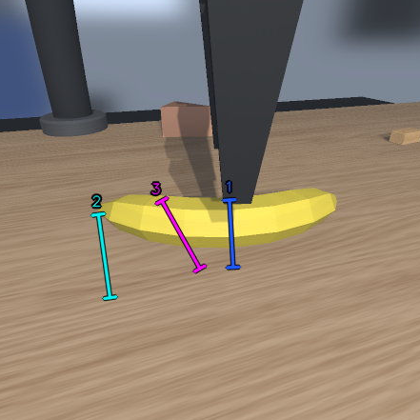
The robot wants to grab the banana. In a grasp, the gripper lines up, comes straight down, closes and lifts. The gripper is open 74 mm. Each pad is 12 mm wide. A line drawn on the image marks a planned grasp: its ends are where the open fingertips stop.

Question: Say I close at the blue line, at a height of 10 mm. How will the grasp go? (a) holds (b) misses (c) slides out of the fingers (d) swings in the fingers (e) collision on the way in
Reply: a
